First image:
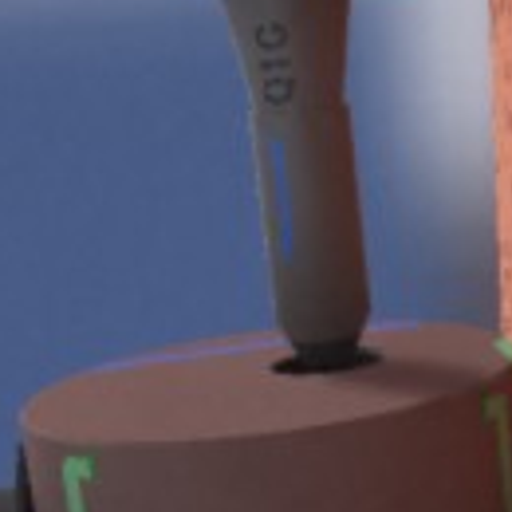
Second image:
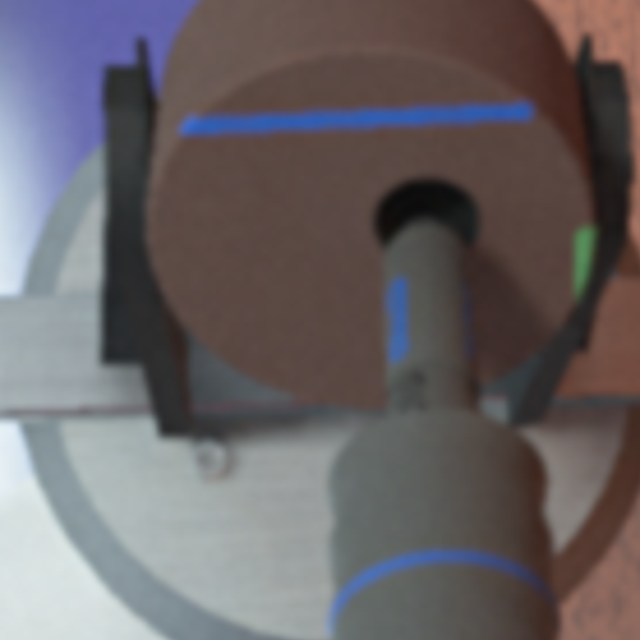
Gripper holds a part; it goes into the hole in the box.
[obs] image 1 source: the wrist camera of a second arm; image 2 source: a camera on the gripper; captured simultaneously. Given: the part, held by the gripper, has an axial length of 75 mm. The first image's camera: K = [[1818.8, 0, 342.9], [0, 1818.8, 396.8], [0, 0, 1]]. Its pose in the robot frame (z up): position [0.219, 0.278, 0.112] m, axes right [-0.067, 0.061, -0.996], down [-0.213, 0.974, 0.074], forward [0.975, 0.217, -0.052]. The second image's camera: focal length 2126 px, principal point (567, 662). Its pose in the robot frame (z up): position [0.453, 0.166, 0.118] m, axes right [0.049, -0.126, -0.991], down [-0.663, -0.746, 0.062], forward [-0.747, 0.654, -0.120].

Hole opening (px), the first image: (328, 360)
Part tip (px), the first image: (328, 360)
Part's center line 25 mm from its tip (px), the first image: (287, 10)
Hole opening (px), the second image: (427, 222)
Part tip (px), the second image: (426, 234)
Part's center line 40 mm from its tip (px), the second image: (444, 617)
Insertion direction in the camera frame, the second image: [-0.07, -0.75, 0.66]
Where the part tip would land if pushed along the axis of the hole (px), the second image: (426, 232)
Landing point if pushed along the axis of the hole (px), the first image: (328, 363)
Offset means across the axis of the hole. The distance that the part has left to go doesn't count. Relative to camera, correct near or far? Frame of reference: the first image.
Far
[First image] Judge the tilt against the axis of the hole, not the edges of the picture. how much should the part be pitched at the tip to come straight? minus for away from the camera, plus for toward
+3°
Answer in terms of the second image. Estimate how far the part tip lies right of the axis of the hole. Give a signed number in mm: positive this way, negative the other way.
-0.1
